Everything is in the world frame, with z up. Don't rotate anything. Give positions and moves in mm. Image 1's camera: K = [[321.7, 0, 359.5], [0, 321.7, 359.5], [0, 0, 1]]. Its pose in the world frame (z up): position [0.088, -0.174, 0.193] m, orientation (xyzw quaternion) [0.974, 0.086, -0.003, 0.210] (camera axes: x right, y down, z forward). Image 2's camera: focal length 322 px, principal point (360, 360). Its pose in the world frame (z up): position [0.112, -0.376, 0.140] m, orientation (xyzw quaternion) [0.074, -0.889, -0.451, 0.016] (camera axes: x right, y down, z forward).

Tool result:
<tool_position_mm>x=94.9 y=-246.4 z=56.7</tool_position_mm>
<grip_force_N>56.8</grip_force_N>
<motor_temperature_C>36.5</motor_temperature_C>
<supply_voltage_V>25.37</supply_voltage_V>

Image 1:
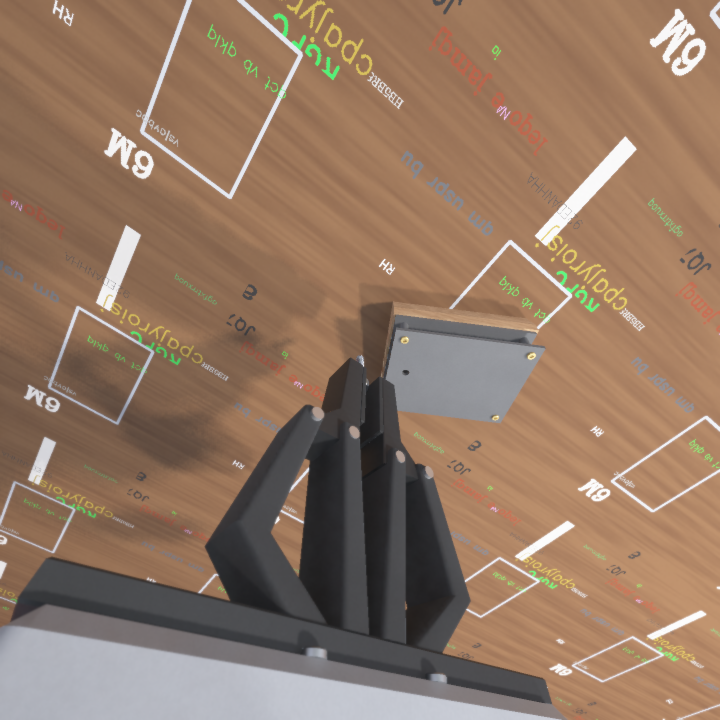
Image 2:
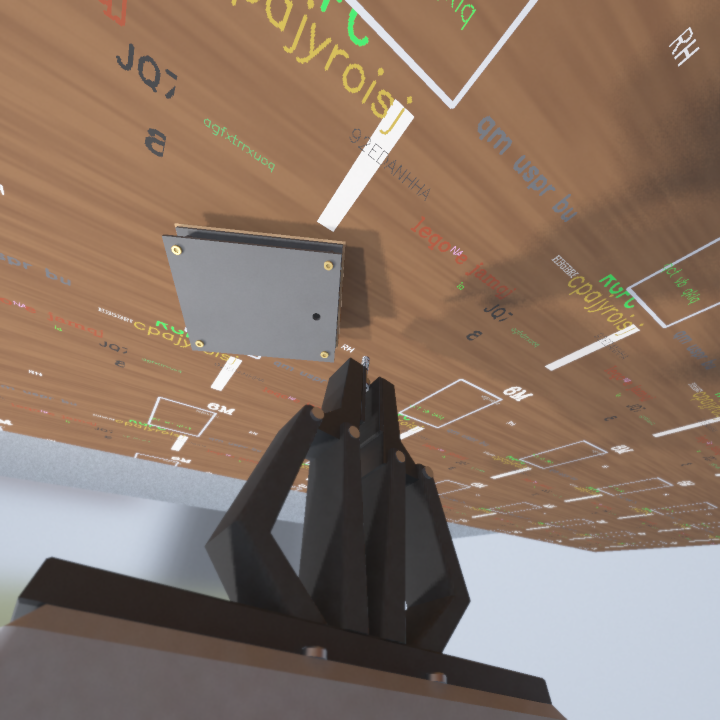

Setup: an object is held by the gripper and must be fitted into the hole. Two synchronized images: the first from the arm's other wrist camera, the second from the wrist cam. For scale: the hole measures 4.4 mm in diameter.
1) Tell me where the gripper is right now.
x=94.9 y=-246.4 z=56.7
